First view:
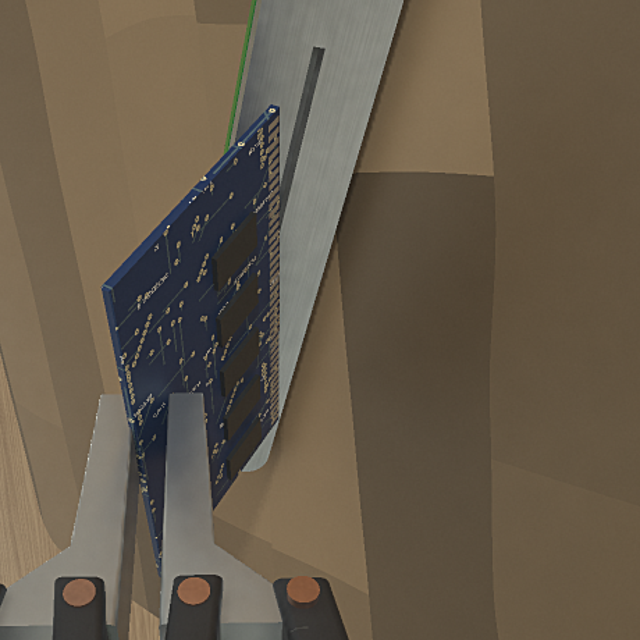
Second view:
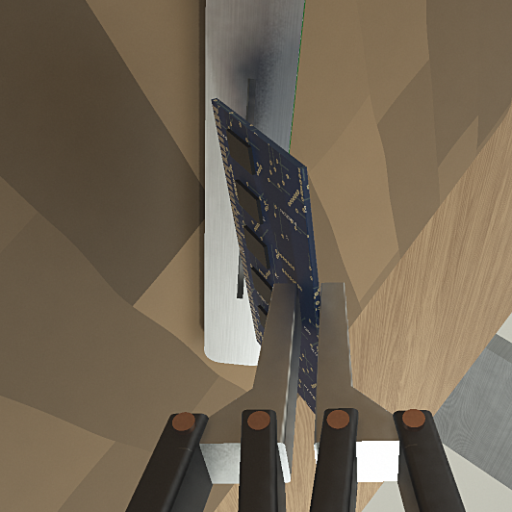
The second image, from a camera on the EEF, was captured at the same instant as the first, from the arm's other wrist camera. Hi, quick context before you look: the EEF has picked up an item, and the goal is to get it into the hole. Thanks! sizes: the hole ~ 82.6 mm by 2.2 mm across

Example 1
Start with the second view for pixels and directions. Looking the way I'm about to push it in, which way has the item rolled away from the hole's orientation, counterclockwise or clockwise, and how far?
Counterclockwise, 10.2°.
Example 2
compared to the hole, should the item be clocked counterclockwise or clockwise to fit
clockwise
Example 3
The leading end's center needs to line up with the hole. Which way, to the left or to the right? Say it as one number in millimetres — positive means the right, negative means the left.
0.2
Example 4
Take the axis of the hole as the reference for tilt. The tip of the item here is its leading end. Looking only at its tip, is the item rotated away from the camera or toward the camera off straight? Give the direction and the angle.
Away from the camera, 16.3°
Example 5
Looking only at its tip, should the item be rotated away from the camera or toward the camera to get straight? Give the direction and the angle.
Toward the camera, 16.3°
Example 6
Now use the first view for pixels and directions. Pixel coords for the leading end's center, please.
[276, 287]
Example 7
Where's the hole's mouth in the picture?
[272, 239]
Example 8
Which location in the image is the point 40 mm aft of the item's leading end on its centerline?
[165, 427]
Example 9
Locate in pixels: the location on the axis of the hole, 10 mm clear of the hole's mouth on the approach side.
[274, 269]
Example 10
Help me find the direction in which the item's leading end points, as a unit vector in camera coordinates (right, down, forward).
[0.52, -0.70, 0.49]
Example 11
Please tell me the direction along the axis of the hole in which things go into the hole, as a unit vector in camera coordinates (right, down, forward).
[0.00, -0.73, 0.68]
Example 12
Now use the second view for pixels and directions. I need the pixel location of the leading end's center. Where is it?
[239, 234]
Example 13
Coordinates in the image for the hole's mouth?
[245, 203]
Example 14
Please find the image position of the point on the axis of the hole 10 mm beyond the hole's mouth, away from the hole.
[241, 223]
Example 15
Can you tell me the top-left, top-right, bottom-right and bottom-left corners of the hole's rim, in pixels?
[247, 82], [255, 84], [243, 296], [236, 295]
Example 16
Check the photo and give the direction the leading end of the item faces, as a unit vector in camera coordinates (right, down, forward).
[-0.53, -0.52, 0.67]
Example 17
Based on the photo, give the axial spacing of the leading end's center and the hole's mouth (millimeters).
15.5 mm
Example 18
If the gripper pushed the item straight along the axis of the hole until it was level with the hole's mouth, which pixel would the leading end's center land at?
[244, 203]
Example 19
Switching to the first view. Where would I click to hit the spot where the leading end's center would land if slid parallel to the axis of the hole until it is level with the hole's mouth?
[273, 240]
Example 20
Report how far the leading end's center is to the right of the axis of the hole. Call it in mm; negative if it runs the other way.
0.1
